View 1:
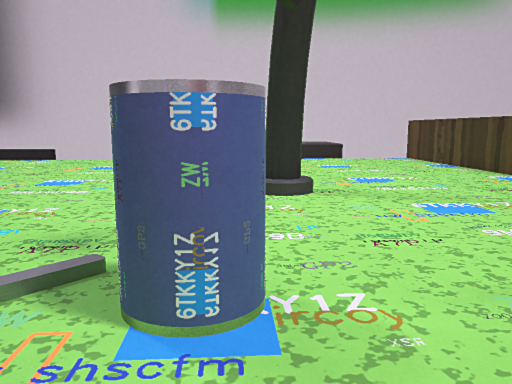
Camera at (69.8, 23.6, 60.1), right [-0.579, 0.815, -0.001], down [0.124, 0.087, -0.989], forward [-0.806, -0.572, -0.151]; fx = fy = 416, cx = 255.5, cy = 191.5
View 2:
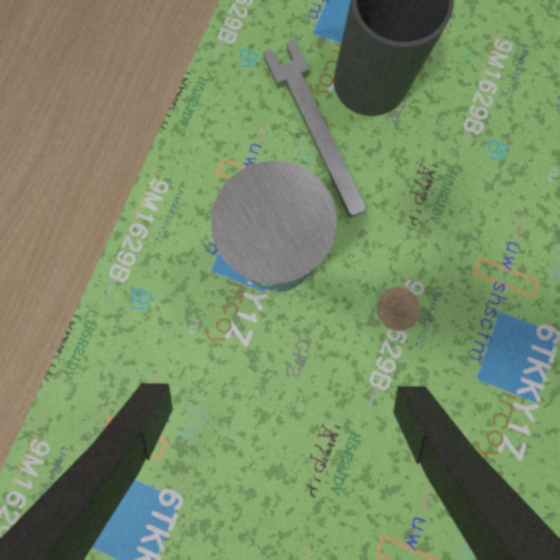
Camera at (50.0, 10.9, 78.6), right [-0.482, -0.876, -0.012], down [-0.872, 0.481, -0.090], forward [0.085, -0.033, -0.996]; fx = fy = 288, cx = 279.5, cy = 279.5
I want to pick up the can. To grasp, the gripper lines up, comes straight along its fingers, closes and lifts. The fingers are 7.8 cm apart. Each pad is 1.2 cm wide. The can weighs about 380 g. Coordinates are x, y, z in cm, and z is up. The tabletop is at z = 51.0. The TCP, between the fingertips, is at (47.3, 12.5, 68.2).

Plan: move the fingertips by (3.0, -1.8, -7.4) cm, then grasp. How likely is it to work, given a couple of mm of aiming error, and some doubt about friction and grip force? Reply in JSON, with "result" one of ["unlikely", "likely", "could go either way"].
{"result": "unlikely"}
